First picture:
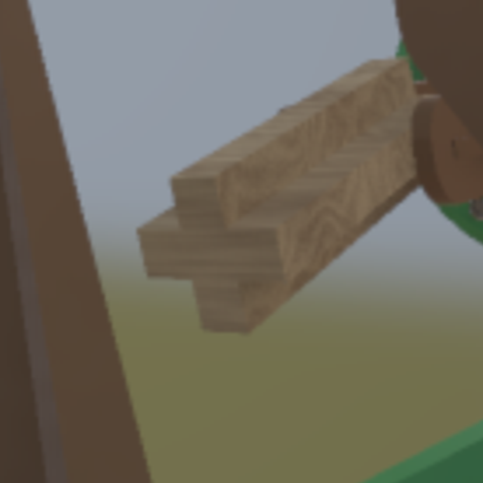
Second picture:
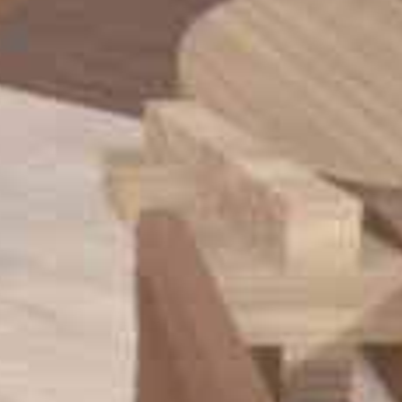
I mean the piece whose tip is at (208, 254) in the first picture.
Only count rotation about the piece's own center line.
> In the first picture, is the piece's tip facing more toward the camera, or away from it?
toward
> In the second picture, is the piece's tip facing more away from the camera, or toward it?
away
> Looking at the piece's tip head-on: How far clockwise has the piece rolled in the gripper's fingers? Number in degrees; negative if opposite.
0
